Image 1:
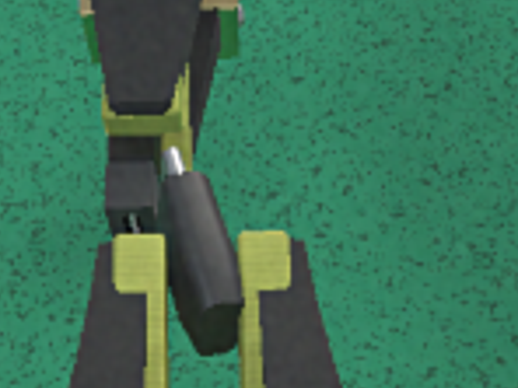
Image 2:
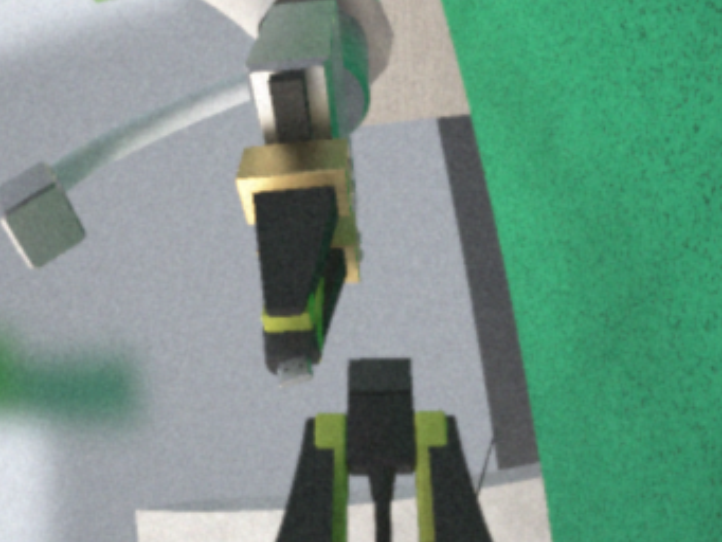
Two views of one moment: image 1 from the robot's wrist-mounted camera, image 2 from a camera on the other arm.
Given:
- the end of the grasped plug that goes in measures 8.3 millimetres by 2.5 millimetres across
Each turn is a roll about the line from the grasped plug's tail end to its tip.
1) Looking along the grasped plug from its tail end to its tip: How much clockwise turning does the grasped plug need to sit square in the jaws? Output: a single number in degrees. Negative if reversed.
-7
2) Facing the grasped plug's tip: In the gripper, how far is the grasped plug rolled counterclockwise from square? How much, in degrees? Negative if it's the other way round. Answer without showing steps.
7
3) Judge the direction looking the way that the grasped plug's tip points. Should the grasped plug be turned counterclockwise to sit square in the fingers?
yes
